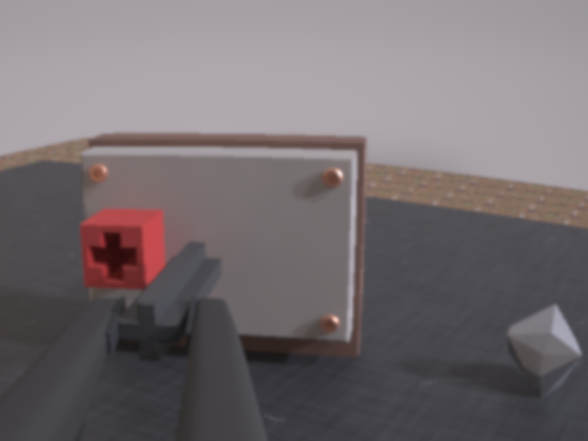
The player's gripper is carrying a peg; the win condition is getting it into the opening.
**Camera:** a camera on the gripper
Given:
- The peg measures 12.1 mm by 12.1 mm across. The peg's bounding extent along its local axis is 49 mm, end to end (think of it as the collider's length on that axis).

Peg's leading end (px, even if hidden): (198,265)
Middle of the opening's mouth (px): (112,257)
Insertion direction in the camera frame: [0.22, -0.33, 0.92]
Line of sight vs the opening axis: 27 deg
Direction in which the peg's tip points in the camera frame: [0.16, -0.29, 0.94]
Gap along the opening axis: 1.8 mm
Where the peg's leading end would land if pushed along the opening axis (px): (199,262)
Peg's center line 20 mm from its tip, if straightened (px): (175,291)

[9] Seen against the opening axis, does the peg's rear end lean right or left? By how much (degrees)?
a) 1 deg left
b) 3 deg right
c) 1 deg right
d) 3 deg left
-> b

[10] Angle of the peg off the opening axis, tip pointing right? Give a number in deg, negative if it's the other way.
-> -3

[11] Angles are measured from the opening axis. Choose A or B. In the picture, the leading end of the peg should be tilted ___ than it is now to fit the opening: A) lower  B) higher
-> B
